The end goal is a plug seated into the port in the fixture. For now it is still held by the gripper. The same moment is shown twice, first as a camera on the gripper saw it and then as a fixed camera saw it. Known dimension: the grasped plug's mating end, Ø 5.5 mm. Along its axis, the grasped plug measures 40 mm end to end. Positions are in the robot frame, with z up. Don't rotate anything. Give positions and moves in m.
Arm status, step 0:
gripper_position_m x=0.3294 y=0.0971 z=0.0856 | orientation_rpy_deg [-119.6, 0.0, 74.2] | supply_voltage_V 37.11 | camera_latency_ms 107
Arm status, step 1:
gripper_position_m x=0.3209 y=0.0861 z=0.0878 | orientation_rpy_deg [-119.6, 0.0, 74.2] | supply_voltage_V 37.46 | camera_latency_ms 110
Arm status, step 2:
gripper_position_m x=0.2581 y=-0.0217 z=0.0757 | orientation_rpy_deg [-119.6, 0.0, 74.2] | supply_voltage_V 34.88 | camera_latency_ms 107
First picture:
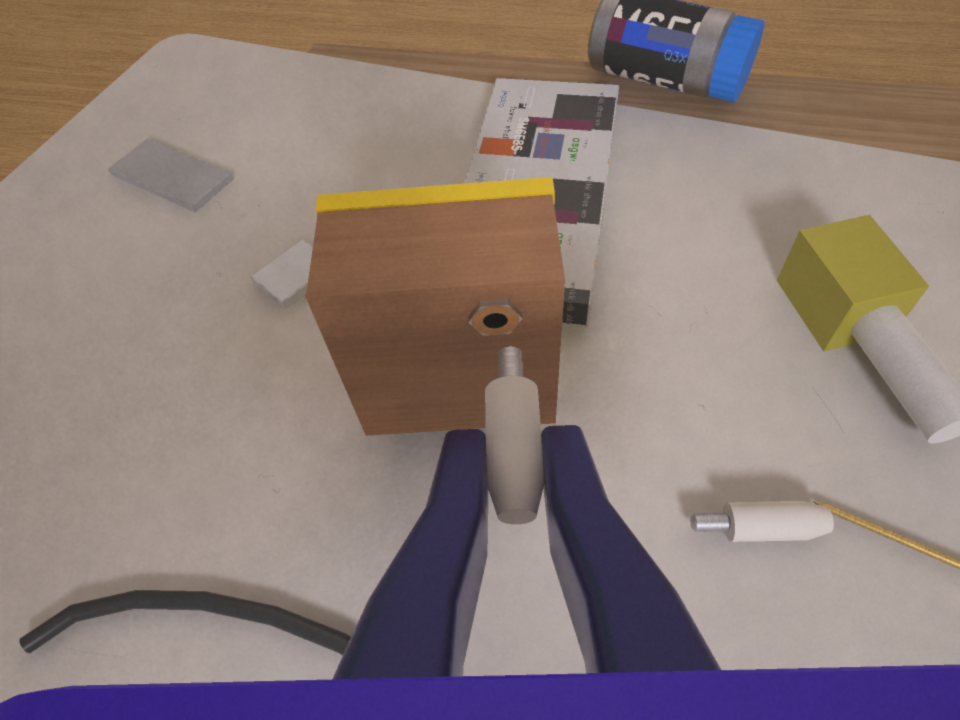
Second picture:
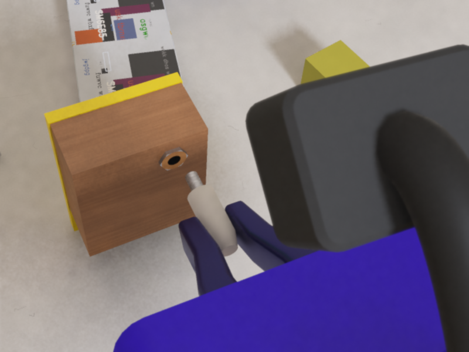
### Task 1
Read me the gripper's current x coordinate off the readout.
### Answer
0.2581

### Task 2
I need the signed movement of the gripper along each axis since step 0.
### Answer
x=-0.0713 y=-0.1188 z=-0.0099

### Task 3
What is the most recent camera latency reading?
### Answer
107 ms
